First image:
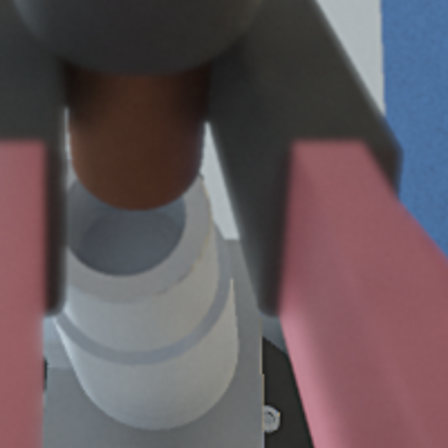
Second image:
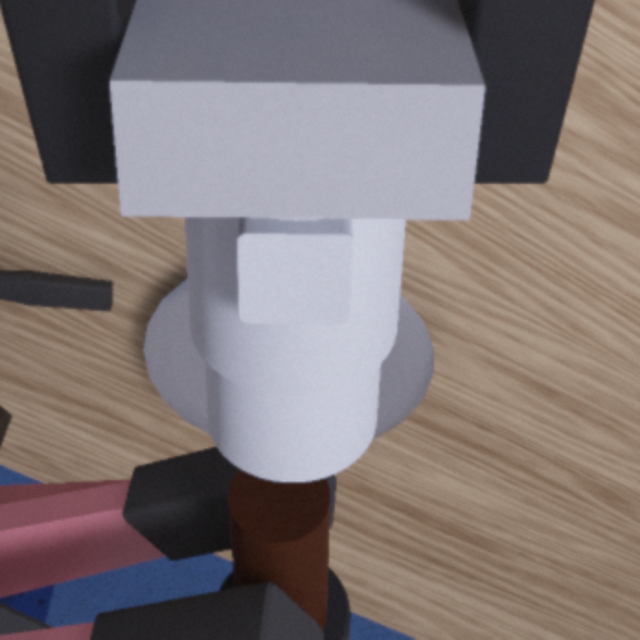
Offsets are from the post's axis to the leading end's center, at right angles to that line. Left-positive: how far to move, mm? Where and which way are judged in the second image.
1.7 mm
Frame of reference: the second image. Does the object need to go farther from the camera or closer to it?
Farther from the camera, by 1.7 mm.
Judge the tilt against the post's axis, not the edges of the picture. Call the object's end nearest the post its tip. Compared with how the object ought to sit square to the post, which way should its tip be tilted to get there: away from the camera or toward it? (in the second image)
Away from the camera
